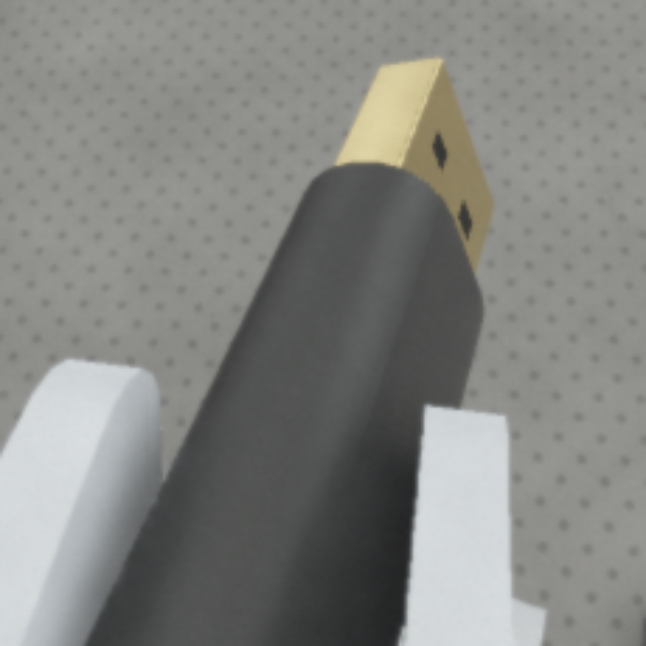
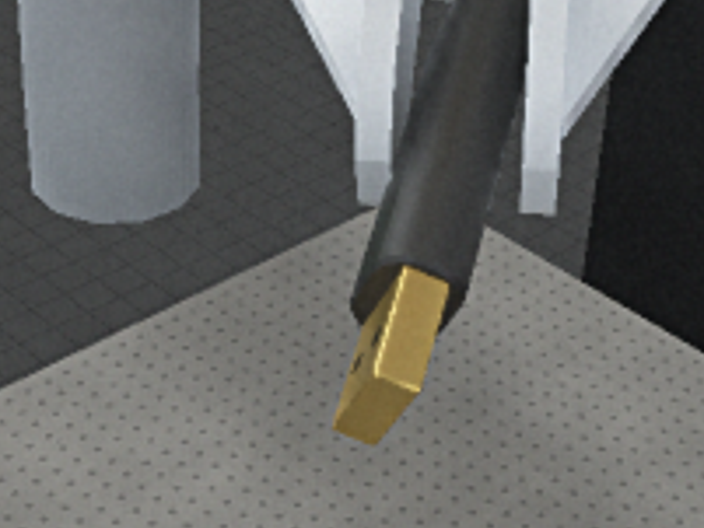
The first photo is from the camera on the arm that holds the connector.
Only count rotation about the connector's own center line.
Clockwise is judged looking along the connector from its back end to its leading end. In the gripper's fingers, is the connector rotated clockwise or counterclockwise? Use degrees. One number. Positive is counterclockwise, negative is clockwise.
+22
